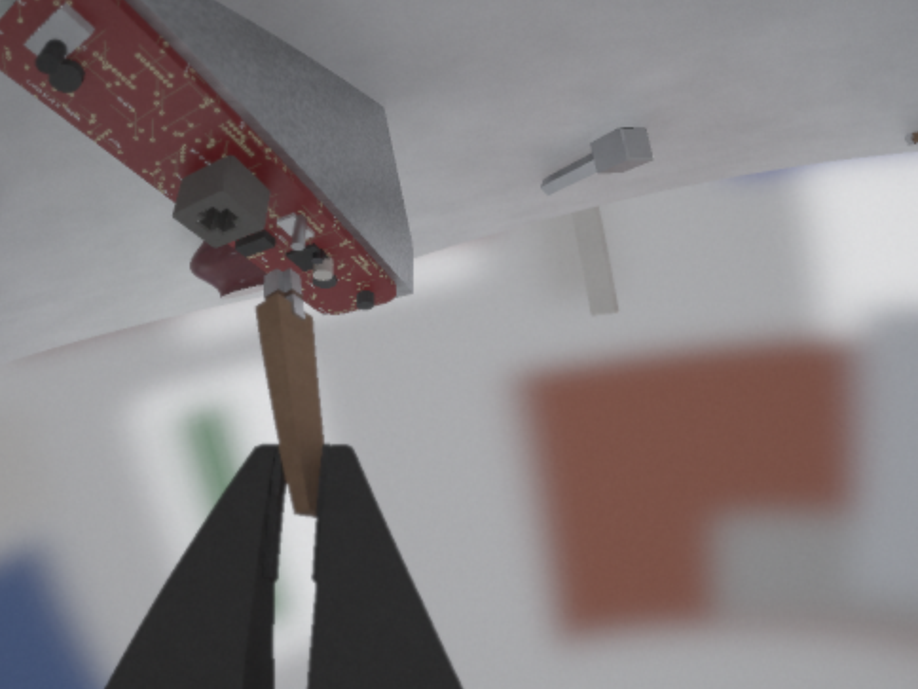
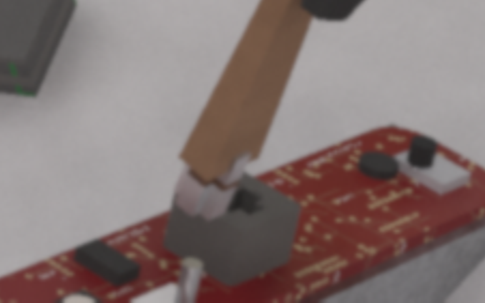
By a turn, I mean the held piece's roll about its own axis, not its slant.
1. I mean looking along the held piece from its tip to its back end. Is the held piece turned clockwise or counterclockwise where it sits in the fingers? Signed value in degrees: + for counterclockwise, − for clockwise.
-22
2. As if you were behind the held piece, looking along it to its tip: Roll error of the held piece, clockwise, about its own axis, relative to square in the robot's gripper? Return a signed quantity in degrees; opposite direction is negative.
-22
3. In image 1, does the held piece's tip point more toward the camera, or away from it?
away
